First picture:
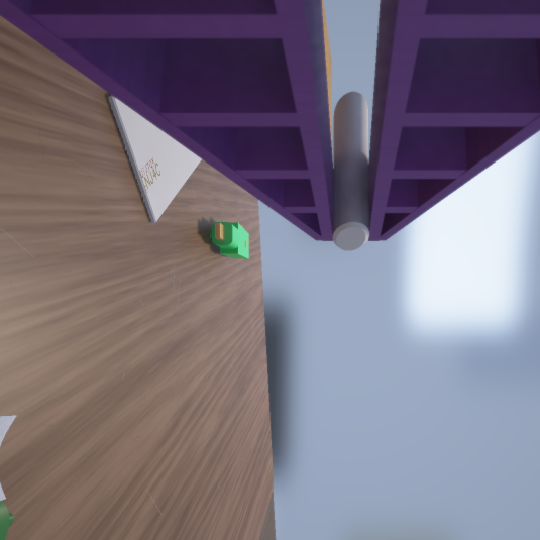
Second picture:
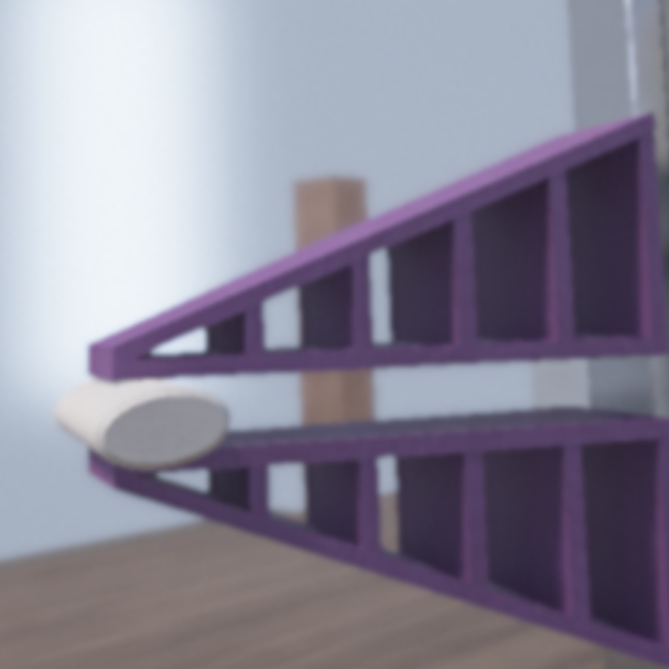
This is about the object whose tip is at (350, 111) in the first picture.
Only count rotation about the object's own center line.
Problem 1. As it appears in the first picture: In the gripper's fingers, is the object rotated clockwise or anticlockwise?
Clockwise
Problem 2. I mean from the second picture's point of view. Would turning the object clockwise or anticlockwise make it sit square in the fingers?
Clockwise
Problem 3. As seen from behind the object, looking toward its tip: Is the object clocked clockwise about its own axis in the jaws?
Yes
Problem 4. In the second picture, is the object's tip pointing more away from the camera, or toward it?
Toward
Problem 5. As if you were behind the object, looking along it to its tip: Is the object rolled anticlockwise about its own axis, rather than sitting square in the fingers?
No
